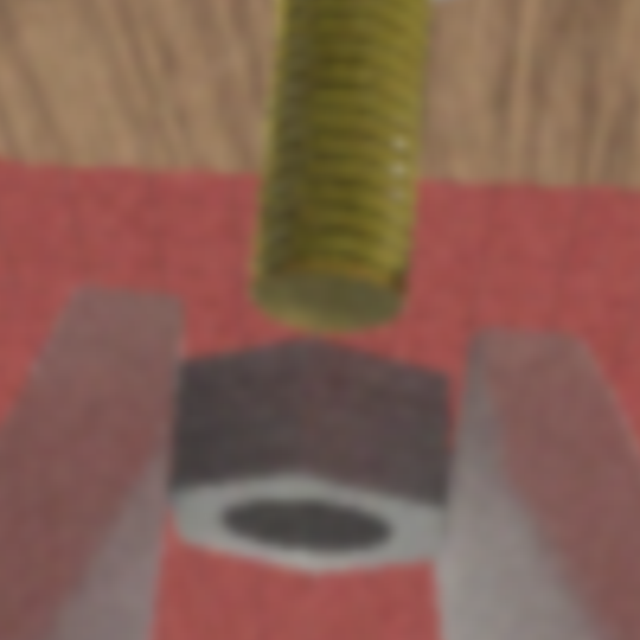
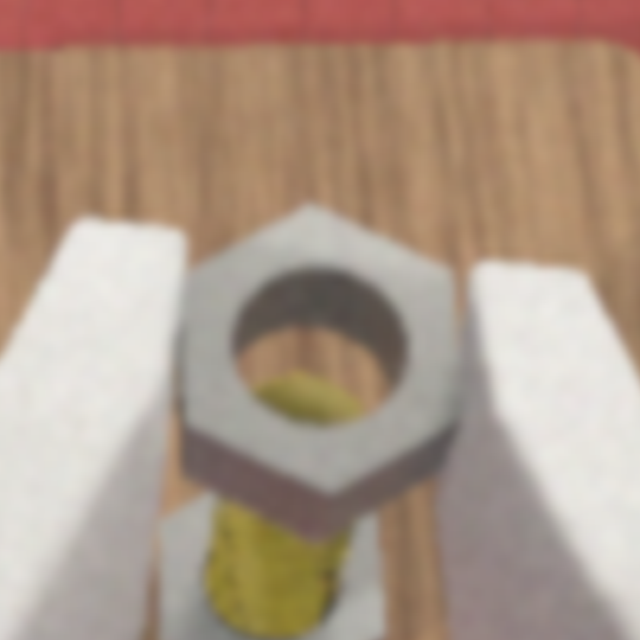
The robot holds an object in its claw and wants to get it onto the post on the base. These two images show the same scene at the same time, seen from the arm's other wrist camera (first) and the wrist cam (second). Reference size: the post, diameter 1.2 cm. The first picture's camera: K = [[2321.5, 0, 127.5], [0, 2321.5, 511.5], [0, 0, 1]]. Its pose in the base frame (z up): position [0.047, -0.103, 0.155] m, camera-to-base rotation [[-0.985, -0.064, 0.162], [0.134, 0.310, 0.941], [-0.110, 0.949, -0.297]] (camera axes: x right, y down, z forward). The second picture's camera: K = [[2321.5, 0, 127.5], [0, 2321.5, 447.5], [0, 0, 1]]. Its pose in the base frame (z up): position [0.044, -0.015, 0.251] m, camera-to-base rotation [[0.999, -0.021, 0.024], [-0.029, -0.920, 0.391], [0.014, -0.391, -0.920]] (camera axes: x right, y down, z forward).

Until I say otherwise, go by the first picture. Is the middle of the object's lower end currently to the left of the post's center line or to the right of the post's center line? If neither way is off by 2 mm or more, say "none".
none

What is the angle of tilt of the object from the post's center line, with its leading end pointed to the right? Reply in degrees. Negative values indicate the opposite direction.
0
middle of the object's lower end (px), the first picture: [318, 392]
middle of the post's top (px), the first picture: [327, 304]
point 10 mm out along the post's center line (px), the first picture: [315, 432]
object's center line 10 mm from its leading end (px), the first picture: [306, 523]
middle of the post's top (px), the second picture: [300, 442]
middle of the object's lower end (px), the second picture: [307, 405]
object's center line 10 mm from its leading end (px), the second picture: [320, 346]
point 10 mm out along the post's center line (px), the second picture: [311, 387]
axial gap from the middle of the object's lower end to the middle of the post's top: 6.9 mm
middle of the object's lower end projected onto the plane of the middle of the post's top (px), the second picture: [300, 442]
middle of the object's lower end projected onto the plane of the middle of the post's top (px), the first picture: [327, 304]
